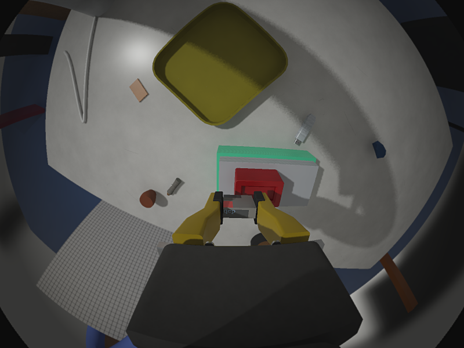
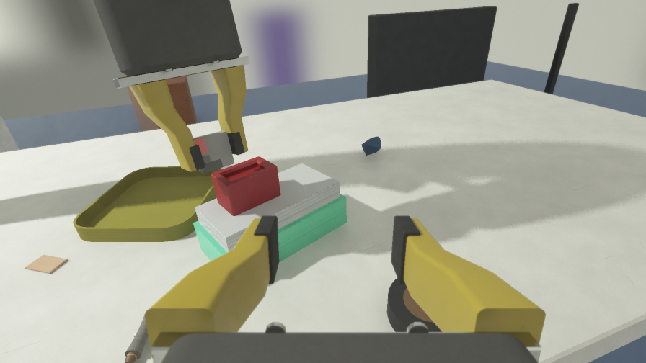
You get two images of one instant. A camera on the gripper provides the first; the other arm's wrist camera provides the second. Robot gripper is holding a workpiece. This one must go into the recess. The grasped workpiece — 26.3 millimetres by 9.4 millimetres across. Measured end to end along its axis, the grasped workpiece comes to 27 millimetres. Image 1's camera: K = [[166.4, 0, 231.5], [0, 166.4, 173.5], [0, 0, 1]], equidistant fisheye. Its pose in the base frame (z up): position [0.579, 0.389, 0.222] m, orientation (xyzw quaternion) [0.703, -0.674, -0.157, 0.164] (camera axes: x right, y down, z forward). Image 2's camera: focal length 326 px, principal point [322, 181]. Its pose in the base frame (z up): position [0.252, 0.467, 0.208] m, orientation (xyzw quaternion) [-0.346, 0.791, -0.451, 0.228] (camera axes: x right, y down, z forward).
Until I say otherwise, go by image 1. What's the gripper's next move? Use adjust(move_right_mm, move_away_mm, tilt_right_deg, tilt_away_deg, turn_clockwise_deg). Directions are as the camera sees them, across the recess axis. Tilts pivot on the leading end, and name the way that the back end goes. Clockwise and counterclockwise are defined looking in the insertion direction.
adjust(21.5, 5.5, -4, 11, -1)

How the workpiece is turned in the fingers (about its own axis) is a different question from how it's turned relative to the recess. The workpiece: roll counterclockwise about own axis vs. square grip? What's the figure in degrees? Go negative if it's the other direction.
-3

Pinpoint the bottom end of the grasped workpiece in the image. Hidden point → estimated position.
[237, 199]

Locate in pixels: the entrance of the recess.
[258, 194]

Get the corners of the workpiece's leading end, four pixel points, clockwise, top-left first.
[223, 194], [251, 195], [250, 204], [223, 203]

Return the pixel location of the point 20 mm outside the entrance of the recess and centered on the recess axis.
[261, 207]

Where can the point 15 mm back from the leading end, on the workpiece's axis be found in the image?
[238, 206]

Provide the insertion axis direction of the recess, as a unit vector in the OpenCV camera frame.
[0.00, -0.44, 0.90]

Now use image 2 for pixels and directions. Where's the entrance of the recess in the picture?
[244, 169]

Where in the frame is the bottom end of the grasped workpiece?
[217, 167]

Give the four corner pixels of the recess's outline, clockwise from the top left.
[222, 173], [256, 160], [266, 166], [231, 179]

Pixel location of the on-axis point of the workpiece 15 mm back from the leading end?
[212, 149]

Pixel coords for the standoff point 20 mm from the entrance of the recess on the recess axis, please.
[240, 148]

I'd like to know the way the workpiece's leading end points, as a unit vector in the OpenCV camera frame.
[0.15, 0.93, 0.33]

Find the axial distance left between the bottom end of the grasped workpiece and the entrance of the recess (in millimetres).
10.2

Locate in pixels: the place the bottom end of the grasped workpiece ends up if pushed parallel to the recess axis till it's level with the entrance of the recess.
[219, 178]

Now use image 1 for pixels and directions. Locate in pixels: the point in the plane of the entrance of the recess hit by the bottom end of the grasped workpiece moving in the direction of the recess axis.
[237, 193]
